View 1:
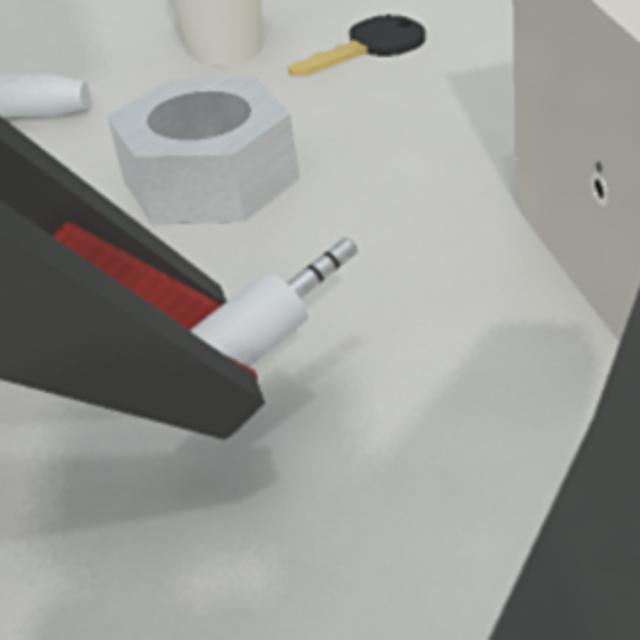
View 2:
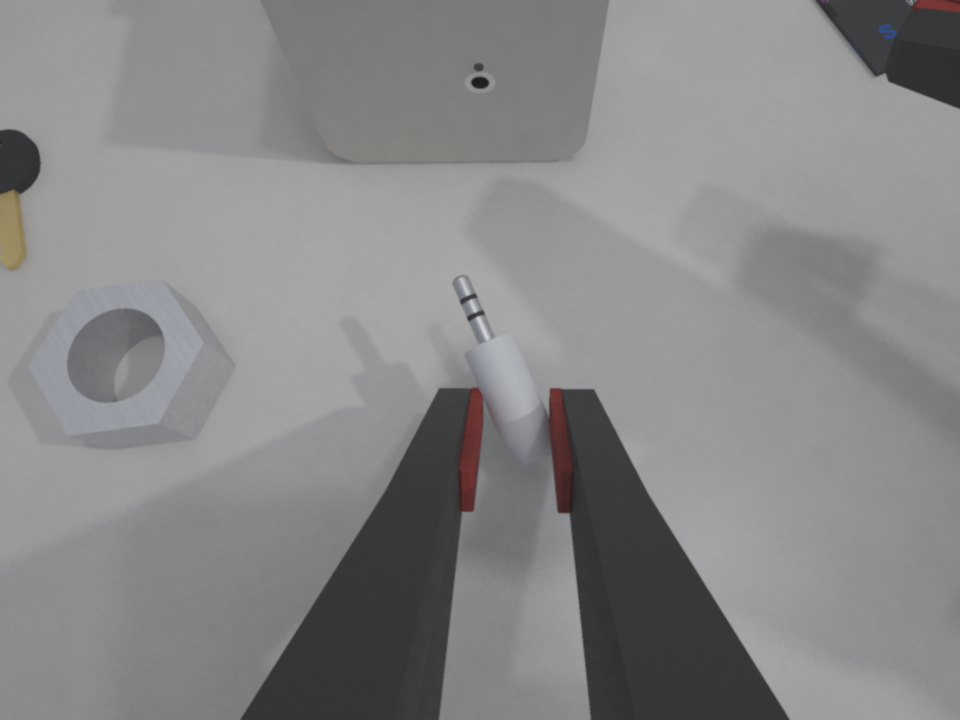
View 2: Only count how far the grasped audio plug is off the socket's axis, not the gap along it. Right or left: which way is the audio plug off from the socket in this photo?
It's off to the left.
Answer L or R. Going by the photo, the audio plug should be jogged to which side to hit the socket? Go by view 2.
R
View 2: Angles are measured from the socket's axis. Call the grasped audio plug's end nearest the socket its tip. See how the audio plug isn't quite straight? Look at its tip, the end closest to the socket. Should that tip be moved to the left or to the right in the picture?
Right
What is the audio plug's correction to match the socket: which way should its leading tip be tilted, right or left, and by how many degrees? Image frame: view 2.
Right, 25 degrees
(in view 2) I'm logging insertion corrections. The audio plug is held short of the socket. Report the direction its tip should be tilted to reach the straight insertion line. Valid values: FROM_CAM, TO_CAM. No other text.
FROM_CAM
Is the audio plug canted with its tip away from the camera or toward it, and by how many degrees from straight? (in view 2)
Tip toward the camera, 10°
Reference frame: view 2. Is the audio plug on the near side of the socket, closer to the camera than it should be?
No
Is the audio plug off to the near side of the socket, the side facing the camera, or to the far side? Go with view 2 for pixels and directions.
far
